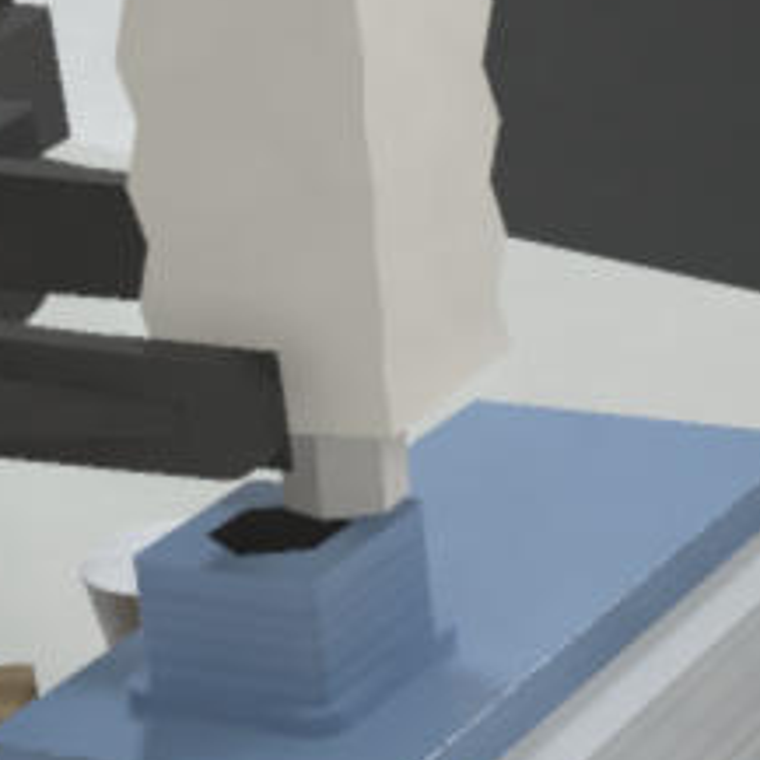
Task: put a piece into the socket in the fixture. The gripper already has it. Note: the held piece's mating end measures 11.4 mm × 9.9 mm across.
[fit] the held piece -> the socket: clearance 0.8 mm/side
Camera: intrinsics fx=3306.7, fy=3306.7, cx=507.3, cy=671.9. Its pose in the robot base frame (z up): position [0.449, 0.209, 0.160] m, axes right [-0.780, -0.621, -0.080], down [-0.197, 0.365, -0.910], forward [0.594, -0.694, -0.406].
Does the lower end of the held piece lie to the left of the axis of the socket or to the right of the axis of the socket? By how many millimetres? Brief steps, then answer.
Leading end at [347, 501], socket at [279, 529]
Gap along the axis ≈ 0.5 mm
Pushed straight in, it lands at [347, 506]
Its miss has a component of 70.9 px to the right
Scale that way ≈ 11.23 px/mm
Offset = 70.9 / 11.23 = 6.3 mm
Answer: Right, 6.3 mm
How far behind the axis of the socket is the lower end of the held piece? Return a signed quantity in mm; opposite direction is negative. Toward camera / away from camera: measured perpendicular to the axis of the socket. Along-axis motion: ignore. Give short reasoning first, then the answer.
Leading end at [347, 501], socket at [279, 529]
Gap along the axis ≈ 0.5 mm
Pushed straight in, it lands at [347, 506]
Its miss has a component of 14.6 px away from the viewer
Scale that way ≈ 4.02 px/mm
Offset = 14.6 / 4.02 = 3.6 mm
Answer: +3.6
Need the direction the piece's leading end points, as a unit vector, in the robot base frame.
[-0.03, 0.07, -1.00]
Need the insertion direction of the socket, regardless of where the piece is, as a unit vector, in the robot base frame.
[0.00, 0.00, -1.00]
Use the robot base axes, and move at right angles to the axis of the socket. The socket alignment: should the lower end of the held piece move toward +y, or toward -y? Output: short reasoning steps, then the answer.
Move to the right ≈ -6.3 mm, along [-0.72, -0.69, 0.00]
Move away from the viewer ≈ -3.6 mm, along [0.69, -0.72, 0.00]
y: -6.3 × -0.69 + -3.6 × -0.72 = 6.9 mm
Answer: +y
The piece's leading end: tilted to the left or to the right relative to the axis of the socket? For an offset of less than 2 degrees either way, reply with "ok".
ok
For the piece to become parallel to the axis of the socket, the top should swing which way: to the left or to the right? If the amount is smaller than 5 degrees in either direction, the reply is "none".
none
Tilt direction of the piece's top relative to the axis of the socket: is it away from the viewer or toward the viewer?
Away
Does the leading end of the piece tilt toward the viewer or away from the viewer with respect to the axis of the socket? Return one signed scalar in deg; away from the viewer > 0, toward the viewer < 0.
-4
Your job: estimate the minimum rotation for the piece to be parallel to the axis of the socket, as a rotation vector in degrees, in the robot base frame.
[-4, -2, 0]
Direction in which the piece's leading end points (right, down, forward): [0.06, 0.94, 0.34]
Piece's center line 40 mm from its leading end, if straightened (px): [300, 62]
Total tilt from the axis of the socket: 4 degrees
